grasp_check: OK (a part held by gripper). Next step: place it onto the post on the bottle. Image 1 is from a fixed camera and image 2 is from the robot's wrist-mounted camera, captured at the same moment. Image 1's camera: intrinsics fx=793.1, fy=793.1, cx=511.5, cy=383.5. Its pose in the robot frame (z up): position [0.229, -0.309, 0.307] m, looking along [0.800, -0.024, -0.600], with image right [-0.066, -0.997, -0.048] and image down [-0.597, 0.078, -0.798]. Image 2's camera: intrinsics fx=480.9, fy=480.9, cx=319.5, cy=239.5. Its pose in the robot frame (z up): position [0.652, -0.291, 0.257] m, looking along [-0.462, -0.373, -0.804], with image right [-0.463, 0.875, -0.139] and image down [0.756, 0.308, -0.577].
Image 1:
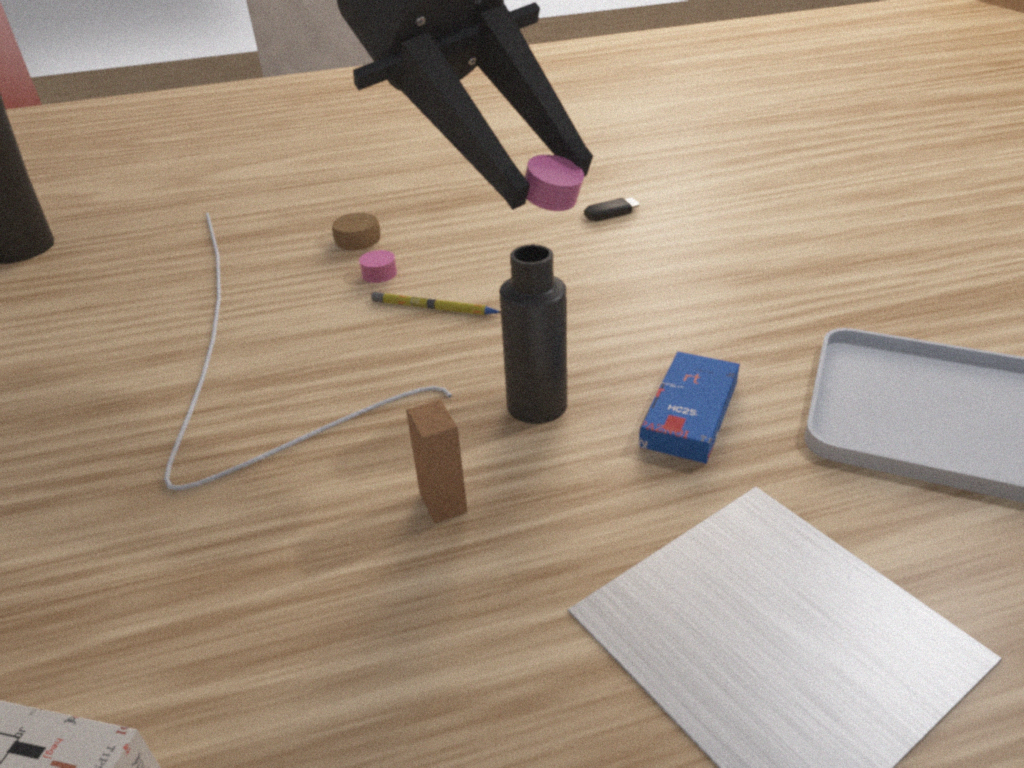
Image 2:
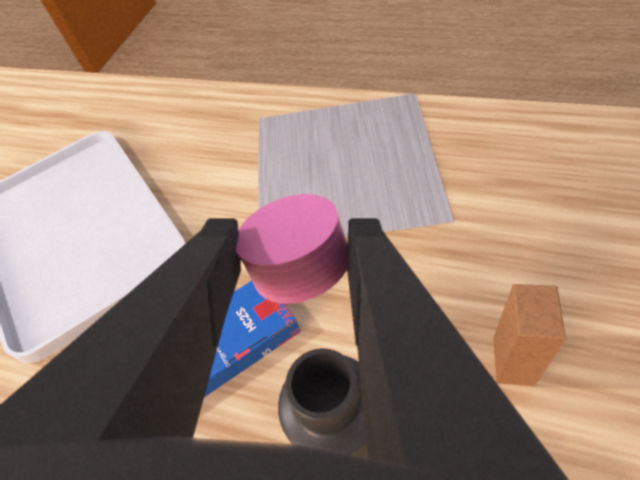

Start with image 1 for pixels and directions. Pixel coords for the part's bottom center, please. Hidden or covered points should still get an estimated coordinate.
[549, 195]
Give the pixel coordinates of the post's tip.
[531, 253]
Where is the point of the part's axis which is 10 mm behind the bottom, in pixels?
[553, 177]
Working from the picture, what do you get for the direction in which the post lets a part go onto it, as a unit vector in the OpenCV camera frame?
[0.05, 0.80, 0.60]
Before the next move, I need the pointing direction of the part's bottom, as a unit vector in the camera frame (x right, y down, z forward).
[-0.20, 0.70, 0.69]
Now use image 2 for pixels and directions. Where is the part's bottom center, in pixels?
[301, 265]
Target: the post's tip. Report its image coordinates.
[320, 382]
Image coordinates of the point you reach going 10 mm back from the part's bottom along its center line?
[290, 239]
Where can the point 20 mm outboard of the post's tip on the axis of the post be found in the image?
[311, 358]
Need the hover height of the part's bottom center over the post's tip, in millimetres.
40.5 mm
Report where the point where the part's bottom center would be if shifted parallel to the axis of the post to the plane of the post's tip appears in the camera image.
[321, 327]
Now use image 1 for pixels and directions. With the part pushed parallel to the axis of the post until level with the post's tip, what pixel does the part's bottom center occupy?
[550, 267]
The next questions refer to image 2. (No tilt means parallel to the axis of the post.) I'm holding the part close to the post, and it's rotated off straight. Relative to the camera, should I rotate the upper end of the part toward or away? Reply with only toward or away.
toward
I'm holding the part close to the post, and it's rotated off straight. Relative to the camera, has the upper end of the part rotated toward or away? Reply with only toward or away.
away
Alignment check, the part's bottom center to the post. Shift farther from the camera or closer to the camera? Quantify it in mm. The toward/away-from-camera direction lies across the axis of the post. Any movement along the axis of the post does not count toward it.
Closer, 17.9 mm
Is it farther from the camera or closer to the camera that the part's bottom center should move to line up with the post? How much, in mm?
Closer, 17.9 mm
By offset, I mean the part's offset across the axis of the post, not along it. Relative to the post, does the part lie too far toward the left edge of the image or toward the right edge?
It lies too far toward the right edge.
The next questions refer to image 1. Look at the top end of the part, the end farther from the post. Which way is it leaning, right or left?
Right
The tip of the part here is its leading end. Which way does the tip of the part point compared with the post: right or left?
Left
